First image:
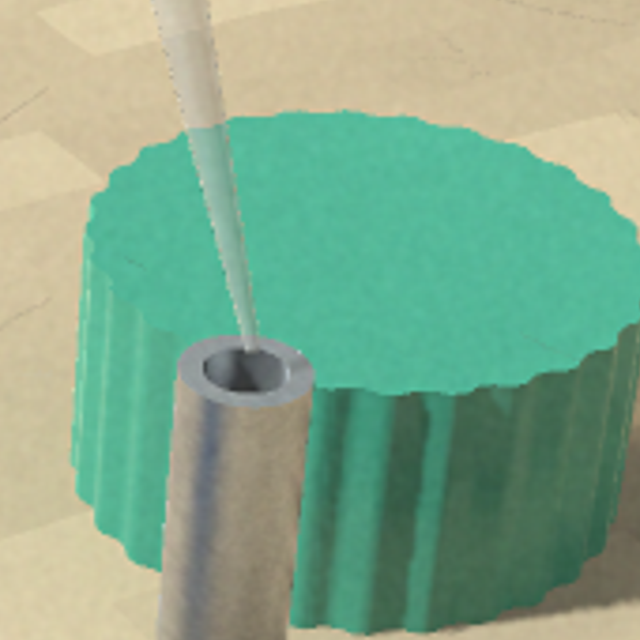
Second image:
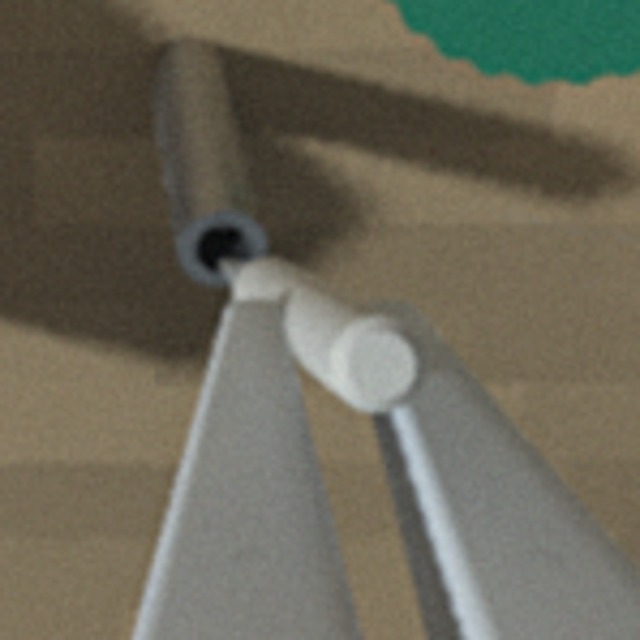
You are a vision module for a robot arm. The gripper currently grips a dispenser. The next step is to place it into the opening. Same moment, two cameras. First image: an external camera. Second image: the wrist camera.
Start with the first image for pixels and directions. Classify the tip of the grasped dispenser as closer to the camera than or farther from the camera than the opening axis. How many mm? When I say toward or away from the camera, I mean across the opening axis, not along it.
closer, 0.5 mm
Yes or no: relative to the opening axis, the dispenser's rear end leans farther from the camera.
yes
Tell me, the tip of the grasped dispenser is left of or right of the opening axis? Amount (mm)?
right, 0.4 mm
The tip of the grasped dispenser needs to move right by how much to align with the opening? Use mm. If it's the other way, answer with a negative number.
-0.4
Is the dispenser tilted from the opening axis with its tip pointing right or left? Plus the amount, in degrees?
right, 17°
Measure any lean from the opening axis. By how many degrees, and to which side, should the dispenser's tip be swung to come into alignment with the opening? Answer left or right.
17 degrees, left
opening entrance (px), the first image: [246, 370]
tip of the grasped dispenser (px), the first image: [253, 351]
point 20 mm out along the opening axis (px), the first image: [269, 109]
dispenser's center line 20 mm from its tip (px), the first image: [192, 61]
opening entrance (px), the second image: [222, 249]
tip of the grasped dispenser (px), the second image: [224, 263]
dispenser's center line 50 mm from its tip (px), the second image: [289, 306]
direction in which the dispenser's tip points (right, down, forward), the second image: [0.03, 0.00, 1.00]
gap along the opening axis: 1.9 mm
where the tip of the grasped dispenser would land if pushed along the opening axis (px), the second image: [222, 254]
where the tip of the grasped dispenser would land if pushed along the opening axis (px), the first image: [251, 375]
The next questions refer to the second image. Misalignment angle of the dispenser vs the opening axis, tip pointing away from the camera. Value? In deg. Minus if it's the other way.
27
